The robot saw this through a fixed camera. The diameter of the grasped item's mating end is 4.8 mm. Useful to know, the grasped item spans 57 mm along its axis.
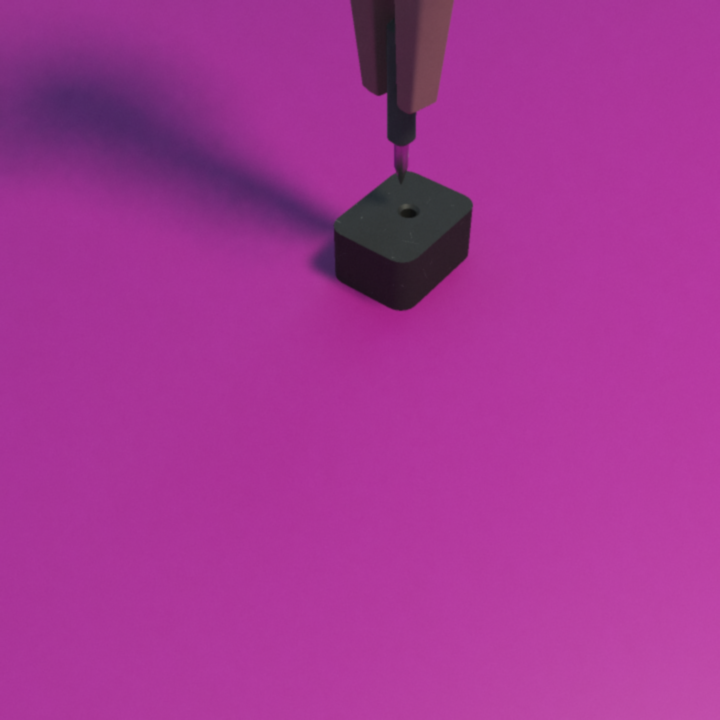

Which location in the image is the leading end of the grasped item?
[401, 183]
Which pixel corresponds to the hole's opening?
[408, 210]
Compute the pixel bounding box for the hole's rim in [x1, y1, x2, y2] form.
[400, 205, 416, 216]
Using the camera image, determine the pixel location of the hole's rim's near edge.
[408, 216]
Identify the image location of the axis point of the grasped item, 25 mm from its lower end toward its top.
[401, 116]
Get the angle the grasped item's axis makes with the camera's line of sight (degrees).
55°
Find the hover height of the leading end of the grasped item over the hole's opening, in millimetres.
10.4 mm
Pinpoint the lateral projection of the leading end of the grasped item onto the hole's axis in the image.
[409, 185]
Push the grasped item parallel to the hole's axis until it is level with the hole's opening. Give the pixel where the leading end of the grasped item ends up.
[400, 208]
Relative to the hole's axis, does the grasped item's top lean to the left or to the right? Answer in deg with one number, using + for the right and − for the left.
-1
